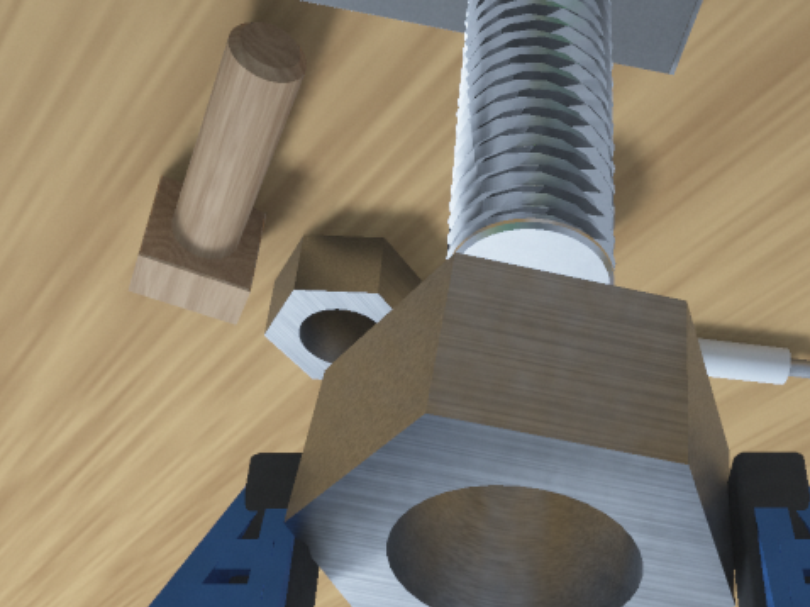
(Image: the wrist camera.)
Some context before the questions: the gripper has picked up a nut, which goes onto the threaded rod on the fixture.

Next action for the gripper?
Tilt the nut's back end 3 degrees right and 6 degrees away from the camera, pivoting on its leading end. Shift the nut 0.6 mm left and 17.4 mm away from the camera. Then push it straight on.

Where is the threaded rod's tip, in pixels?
(529, 287)

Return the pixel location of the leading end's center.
(530, 408)

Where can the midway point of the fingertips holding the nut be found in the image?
(525, 471)

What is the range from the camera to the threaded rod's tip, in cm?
15.2 cm

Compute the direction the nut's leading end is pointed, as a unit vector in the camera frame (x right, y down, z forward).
[0.09, -0.79, 0.60]

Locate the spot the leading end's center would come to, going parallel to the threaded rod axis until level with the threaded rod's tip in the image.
(537, 190)

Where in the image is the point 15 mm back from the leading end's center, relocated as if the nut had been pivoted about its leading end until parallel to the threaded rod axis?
(527, 530)

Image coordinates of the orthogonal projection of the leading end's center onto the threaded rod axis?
(523, 493)
